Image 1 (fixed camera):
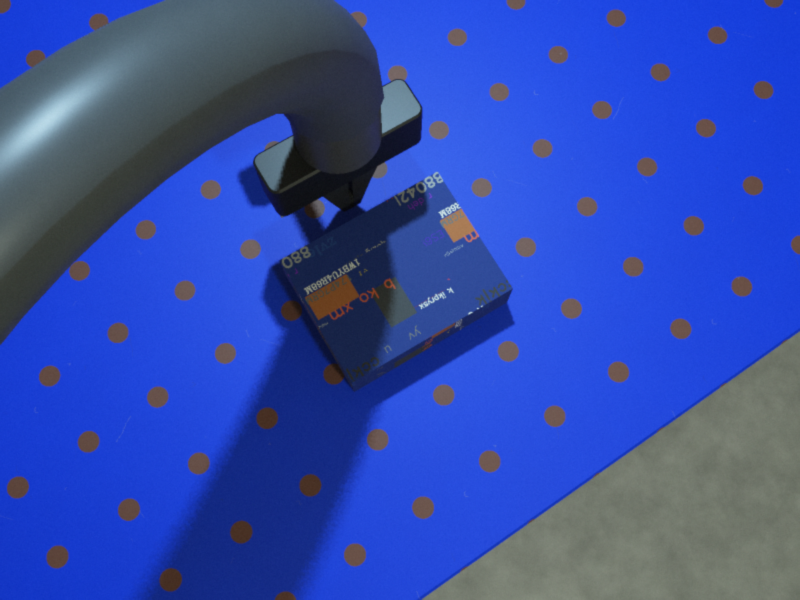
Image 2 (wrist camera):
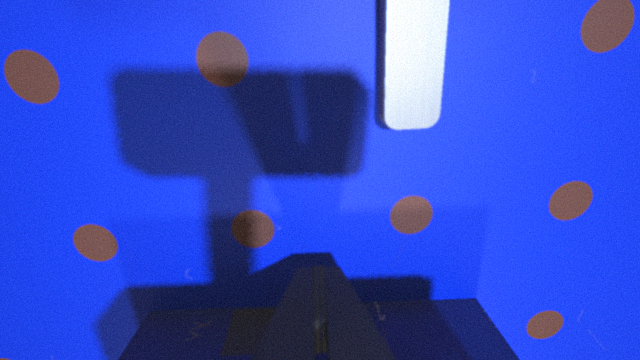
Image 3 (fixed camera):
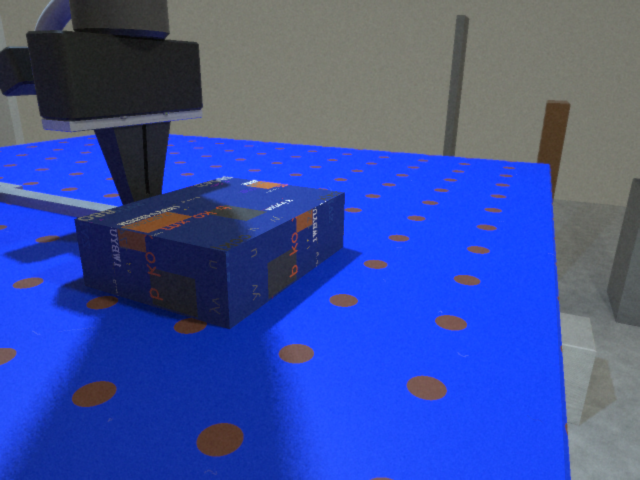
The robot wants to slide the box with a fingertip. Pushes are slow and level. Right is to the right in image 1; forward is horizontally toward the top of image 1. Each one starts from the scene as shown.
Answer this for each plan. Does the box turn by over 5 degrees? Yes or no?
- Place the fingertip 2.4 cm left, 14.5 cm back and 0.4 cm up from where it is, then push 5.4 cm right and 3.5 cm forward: Yes
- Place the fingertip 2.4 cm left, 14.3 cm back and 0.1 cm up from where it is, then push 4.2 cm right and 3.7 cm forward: Yes
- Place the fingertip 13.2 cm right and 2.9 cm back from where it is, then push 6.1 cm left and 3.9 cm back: Yes
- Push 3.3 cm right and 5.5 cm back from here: No
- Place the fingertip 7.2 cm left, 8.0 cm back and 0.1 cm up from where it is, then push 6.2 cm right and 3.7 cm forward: Yes
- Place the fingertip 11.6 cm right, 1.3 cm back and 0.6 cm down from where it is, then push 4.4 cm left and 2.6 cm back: No
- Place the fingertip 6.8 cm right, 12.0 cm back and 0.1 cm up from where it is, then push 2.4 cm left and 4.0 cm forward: No
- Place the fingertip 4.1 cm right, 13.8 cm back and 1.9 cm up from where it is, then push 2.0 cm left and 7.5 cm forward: Yes
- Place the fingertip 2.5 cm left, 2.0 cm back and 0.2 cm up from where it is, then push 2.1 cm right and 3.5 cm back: Yes
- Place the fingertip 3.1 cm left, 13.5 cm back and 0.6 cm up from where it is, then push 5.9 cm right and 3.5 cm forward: Yes
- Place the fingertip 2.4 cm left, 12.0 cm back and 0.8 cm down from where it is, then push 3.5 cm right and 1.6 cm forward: Yes
